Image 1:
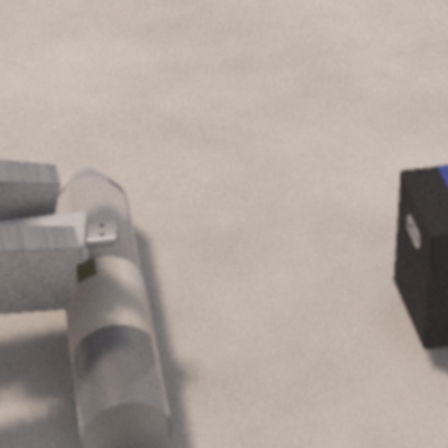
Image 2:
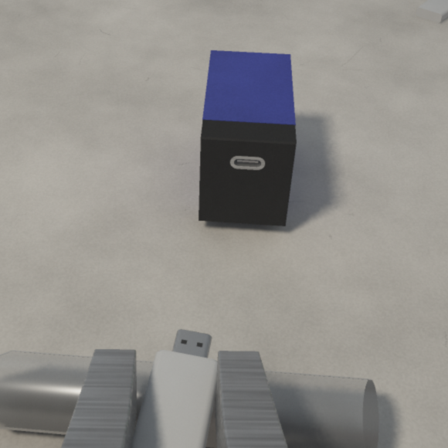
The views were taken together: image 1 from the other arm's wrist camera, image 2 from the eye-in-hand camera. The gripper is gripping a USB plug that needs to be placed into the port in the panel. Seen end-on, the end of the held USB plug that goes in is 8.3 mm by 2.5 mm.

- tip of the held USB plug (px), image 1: [118, 232]
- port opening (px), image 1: [413, 231]
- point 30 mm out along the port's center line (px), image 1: [291, 246]
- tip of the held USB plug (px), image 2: [194, 333]
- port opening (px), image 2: [247, 162]
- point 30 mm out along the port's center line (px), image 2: [245, 229]
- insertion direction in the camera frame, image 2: [0.08, -0.60, 0.80]
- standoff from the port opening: 68 mm
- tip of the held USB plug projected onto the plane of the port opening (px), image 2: [211, 156]
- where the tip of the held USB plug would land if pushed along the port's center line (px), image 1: [401, 200]
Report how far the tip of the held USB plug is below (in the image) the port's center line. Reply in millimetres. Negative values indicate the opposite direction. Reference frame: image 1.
-8
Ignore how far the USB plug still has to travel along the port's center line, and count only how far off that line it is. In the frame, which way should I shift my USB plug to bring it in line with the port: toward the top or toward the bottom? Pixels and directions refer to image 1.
bottom
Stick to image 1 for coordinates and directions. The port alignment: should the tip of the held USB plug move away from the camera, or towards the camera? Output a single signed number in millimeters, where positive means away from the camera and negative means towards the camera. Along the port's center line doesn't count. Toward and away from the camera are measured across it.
-8
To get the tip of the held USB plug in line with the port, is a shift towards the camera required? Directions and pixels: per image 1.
yes
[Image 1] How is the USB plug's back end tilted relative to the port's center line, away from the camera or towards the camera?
away
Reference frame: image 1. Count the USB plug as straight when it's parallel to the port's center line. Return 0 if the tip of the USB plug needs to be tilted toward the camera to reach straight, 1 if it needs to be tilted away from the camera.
1
